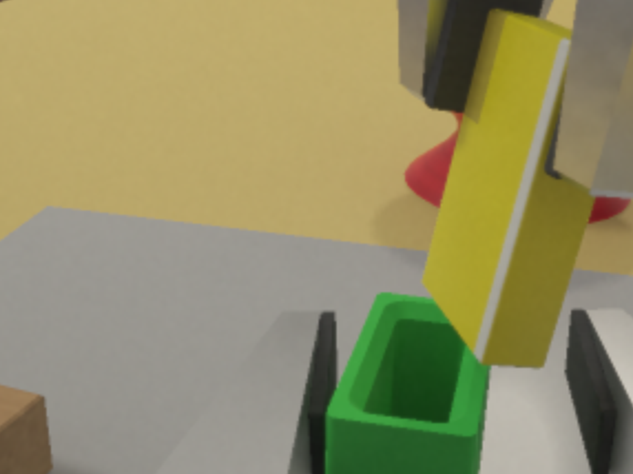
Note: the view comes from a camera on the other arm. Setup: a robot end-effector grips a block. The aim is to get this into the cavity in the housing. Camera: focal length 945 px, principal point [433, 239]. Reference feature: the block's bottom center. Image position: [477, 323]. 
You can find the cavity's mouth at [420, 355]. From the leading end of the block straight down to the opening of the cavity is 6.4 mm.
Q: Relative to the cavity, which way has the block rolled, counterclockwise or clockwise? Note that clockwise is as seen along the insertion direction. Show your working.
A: Across its bottom, its midline runs from [450, 321] to [504, 326]
Matched to the cavity, that would run from [448, 316] to [506, 331]
So it's rolled about 26° counterclockwise
Answer: counterclockwise

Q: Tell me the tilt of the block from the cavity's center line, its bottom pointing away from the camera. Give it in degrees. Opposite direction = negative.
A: -6

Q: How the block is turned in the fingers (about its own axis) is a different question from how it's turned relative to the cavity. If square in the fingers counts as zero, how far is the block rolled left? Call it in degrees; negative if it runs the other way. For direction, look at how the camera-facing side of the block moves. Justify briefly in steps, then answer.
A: Across its bottom, its midline runs from [450, 321] to [504, 326]
Square in the fingers, that would run from [452, 324] to [501, 323]
So it's rolled about 12° left
Answer: 12

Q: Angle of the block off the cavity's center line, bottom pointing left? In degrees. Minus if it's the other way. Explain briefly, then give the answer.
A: Bottom at [477, 323]
30 mm back along its center line: [537, 108]
If it were straight, that would be at [499, 107]
The difference has a component of 38.8 px right
At about 8.14 px/mm, that's 38.8 / 8.14 = 4.8 mm
Its top leans asin(4.8 / 30) = 9° that way, so its bottom points left
Answer: 9

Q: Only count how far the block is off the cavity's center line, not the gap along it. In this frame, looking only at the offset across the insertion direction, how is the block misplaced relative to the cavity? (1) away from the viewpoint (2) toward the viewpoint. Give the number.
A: 2

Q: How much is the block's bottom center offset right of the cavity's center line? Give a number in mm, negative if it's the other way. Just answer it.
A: 7.3

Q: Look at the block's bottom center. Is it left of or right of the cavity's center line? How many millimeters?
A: 7.3 mm right

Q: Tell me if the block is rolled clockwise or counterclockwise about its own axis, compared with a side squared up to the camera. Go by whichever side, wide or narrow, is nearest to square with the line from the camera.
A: counterclockwise

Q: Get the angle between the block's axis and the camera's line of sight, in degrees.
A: 68

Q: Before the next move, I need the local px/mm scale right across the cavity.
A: 7.2

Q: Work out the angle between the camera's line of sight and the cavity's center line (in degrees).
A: 59

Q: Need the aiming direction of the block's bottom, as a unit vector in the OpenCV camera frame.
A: [-0.23, 0.92, 0.31]

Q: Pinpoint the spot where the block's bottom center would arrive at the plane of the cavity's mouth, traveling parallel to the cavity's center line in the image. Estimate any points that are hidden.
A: [473, 364]

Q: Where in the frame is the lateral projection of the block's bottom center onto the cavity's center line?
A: [423, 314]
